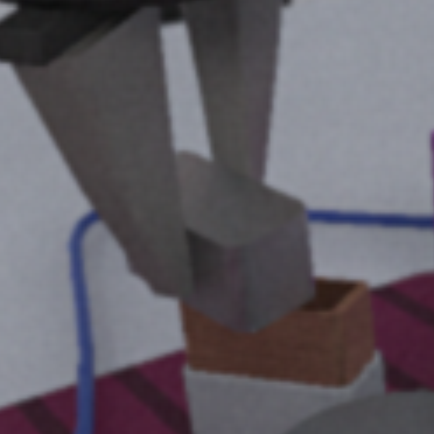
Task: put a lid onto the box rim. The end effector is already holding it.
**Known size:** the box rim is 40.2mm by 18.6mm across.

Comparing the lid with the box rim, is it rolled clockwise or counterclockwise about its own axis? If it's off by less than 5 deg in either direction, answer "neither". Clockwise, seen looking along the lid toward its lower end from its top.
Clockwise

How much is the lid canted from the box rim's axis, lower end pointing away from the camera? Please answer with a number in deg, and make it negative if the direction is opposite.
10

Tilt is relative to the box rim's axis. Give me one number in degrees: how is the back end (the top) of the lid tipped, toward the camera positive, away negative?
+10°

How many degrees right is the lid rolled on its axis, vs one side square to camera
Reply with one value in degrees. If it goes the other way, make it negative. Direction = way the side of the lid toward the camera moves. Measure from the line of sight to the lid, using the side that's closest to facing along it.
35

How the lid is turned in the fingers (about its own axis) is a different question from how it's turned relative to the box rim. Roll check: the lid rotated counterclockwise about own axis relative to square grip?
No

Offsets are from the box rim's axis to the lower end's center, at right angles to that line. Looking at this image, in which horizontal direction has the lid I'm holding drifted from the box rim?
To the left.
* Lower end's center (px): (219, 280)
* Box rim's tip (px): (272, 290)
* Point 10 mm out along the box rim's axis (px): (267, 247)
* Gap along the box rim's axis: 3.8 mm
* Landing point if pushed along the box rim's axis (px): (221, 296)
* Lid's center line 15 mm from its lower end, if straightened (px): (209, 215)
